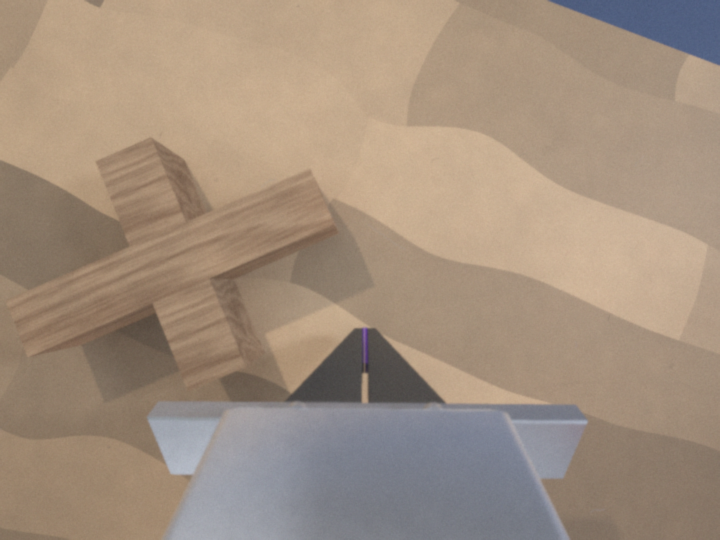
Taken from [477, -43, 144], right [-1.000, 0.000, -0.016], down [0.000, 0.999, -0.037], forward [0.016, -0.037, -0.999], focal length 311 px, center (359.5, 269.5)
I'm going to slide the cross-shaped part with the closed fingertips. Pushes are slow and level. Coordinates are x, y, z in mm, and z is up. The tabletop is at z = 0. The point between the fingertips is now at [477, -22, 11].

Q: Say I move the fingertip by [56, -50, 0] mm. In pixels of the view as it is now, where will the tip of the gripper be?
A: [235, 215]

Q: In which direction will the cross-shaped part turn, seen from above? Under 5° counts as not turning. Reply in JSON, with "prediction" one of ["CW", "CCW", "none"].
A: {"prediction": "CCW"}

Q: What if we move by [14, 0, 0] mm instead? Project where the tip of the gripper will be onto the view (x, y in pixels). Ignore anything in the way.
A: [332, 331]

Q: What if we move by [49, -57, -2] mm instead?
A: [252, 199]
